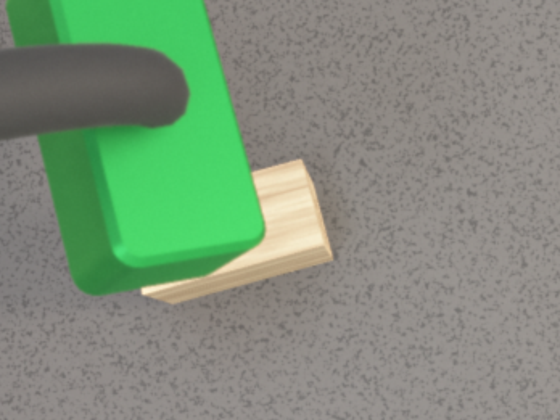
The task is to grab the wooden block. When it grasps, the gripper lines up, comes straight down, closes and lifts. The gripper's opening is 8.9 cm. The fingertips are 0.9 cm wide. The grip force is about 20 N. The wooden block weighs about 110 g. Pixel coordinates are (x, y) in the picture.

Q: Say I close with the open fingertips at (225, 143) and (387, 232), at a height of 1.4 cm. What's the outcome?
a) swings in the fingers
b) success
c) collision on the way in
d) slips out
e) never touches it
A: d
